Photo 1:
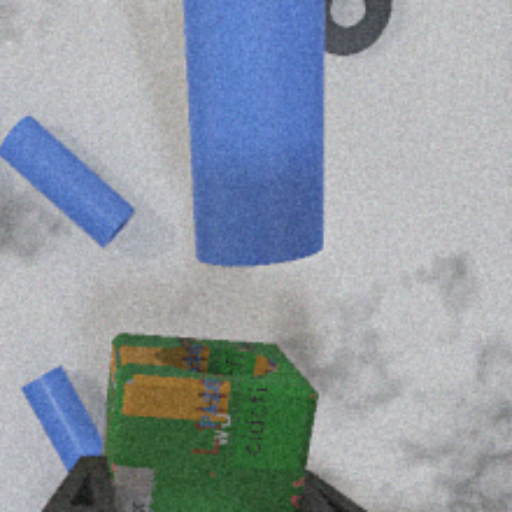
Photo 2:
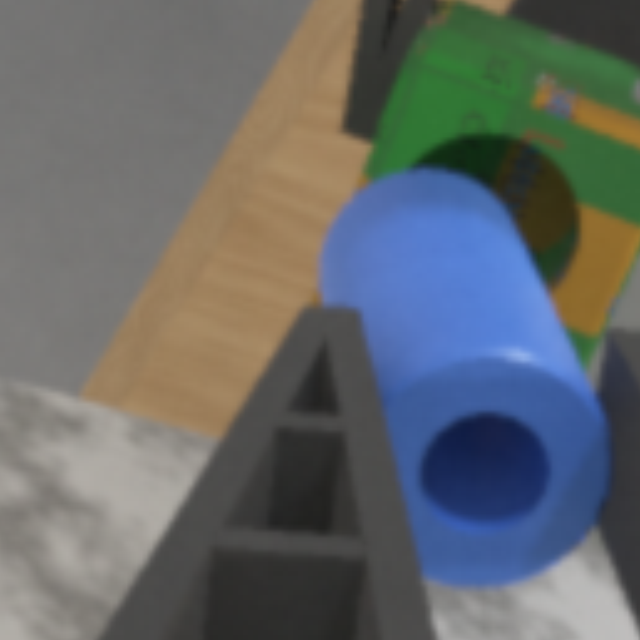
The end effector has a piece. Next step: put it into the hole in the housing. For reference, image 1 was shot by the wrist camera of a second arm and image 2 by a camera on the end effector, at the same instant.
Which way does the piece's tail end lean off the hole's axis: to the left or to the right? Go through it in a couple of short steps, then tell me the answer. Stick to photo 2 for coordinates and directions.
Tip at [420, 269]
50 mm back along its center line: [475, 445]
If it were straight, that would be at [350, 446]
The difference has a component of 117.7 px to the right
At about 12.74 px/mm, that's 117.7 / 12.74 = 9.2 mm
Its tail end leans asin(9.2 / 50) = 11° that way, so its tip points to the left
Answer: right
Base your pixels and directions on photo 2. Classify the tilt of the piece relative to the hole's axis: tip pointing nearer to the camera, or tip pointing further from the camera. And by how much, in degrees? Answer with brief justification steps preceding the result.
Tip at [420, 269]
50 mm back along its center line: [475, 445]
If it were straight, that would be at [350, 446]
The difference has a component of 37.2 px nearer to the camera
At about 11.89 px/mm, that's 37.2 / 11.89 = 3.1 mm
Its tail end leans asin(3.1 / 50) = 4° that way, so its tip points further from the camera
Answer: 4° further
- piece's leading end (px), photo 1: [258, 250]
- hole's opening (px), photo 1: [216, 360]
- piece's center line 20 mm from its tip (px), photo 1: [255, 114]
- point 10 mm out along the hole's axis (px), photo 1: [224, 298]
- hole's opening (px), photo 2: [483, 227]
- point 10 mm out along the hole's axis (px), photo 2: [474, 254]
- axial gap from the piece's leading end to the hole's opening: 17.5 mm
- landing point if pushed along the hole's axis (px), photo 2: [438, 222]
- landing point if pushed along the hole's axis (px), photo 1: [243, 360]
